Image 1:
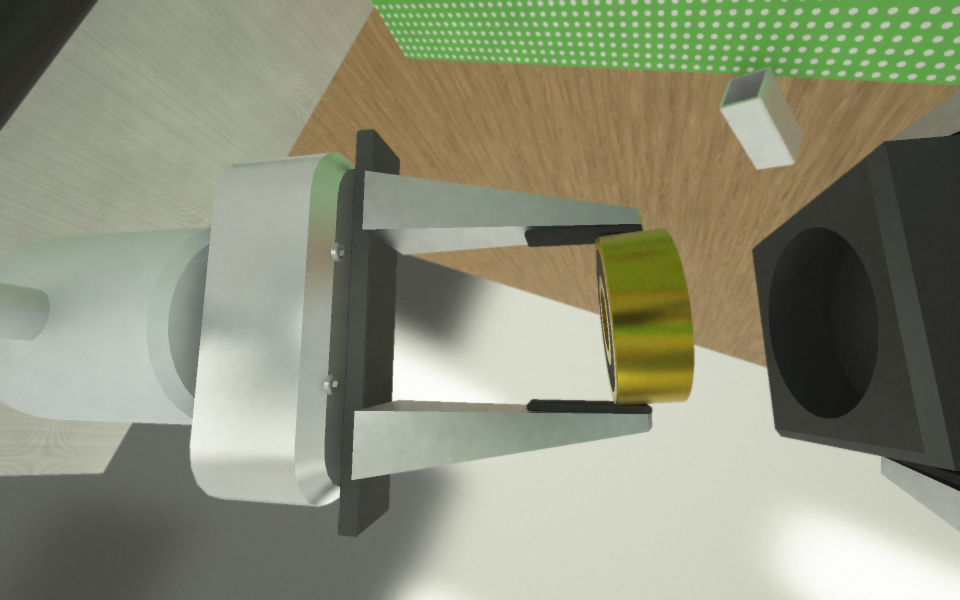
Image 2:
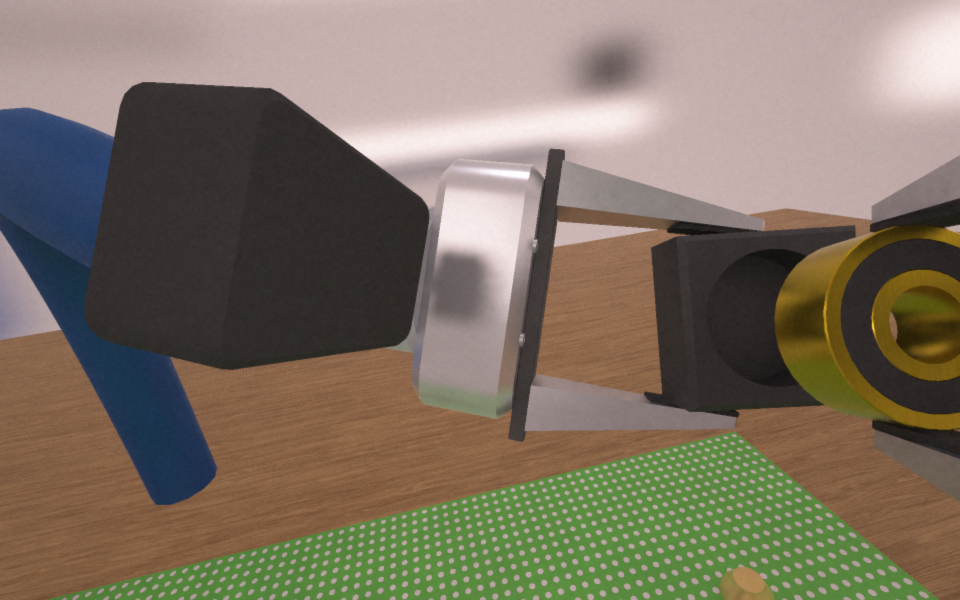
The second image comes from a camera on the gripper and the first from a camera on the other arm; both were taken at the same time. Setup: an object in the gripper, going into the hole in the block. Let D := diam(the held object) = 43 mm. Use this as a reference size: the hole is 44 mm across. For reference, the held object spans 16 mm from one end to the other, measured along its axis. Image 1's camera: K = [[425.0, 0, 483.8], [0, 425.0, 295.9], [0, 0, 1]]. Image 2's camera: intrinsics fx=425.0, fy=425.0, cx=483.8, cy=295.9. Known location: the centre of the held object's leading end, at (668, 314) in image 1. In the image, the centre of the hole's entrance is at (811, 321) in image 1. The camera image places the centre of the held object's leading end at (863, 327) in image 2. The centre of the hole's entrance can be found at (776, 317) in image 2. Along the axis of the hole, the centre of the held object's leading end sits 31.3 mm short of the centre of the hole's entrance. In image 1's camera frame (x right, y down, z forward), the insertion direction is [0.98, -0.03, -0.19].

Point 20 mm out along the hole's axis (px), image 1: (719, 322)
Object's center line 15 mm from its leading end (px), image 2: (926, 324)
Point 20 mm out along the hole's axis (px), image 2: (825, 317)
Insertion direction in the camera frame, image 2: [0.03, 0.04, 1.00]
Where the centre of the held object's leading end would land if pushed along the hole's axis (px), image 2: (778, 324)
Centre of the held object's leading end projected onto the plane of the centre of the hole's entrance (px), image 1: (809, 311)
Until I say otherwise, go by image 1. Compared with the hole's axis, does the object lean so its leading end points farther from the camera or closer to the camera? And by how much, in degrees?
Closer, 0.9 deg
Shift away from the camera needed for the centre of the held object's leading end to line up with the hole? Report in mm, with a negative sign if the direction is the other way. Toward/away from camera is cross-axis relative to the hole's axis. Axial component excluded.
-1
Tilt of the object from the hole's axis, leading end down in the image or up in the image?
Up
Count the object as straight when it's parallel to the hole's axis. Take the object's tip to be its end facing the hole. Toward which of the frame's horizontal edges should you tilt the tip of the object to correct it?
Toward the bottom edge
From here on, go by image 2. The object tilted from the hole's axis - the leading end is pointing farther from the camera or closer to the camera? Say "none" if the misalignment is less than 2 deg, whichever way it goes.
none
